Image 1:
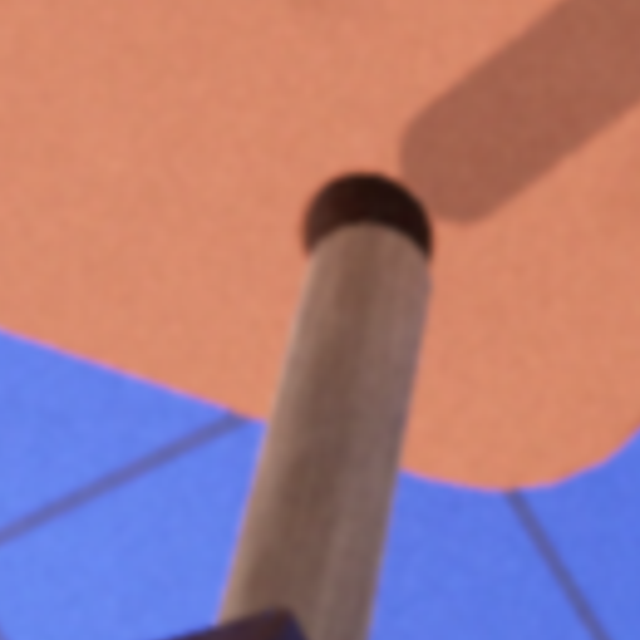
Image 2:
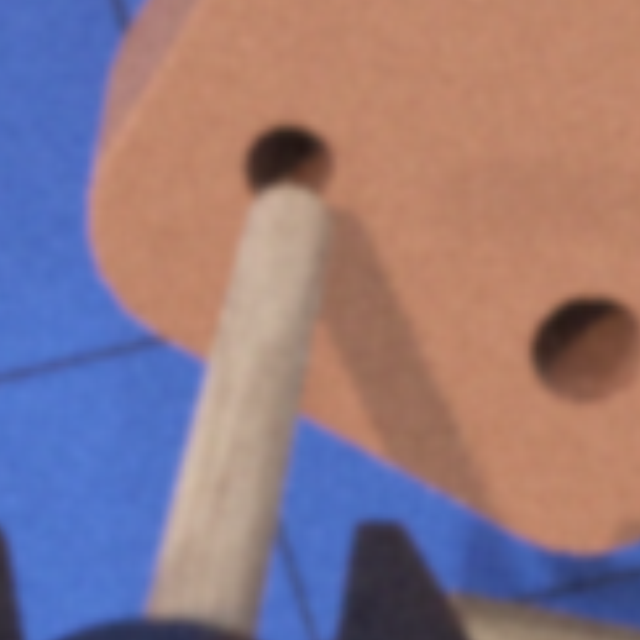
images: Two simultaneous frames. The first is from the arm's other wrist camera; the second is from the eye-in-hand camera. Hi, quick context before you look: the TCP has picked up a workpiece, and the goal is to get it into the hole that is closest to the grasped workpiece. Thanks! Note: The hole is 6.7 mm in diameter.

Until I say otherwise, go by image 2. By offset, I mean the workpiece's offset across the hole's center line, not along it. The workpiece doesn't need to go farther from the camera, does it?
No, it doesn't.
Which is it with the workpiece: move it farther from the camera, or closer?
Move it closer to the camera, 1.6 mm.
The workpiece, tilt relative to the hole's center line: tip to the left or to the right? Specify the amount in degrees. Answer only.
Right, 7.1°
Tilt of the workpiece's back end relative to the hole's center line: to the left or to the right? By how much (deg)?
Left, 7.1°
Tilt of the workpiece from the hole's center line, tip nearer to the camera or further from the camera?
Nearer
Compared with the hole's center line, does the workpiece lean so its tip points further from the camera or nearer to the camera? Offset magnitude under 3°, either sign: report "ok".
Nearer
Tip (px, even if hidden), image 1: x=370, y=278
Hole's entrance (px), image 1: x=368, y=236
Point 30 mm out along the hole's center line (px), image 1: x=211, y=472
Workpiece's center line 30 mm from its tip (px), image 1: x=301, y=595
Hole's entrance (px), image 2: x=290, y=169
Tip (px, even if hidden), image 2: x=291, y=222
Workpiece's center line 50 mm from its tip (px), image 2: x=199, y=633
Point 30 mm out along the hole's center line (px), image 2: x=300, y=328
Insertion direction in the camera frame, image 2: [-0.12, -0.48, 0.87]
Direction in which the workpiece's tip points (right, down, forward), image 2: [0.00, -0.56, 0.83]
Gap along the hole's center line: 6.7 mm
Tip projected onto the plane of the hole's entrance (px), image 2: x=289, y=191
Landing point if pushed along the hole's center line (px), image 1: x=399, y=232
